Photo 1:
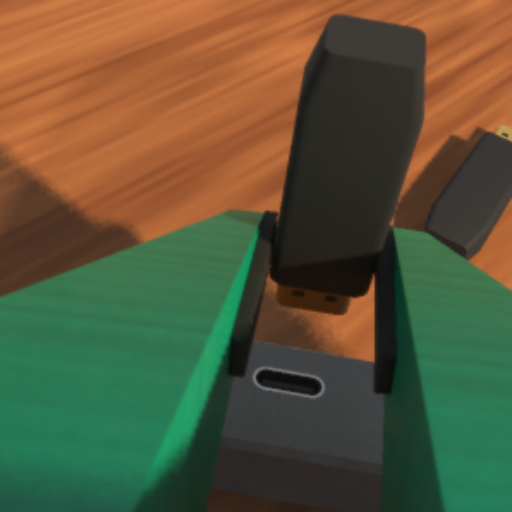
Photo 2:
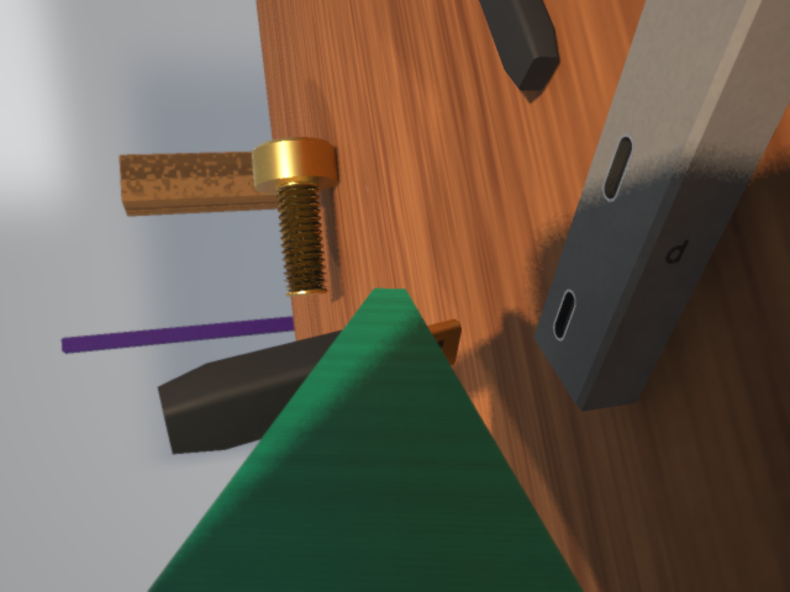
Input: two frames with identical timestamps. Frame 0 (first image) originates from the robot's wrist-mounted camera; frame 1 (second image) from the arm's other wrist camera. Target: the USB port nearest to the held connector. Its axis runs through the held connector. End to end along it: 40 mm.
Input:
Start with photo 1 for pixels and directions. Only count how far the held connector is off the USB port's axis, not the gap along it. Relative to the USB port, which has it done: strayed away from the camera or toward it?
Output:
toward
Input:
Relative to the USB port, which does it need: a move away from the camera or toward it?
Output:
away
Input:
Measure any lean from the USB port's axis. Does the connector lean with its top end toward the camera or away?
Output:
toward
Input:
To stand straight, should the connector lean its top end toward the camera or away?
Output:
away
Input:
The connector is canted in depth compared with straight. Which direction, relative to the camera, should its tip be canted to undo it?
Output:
Toward the camera
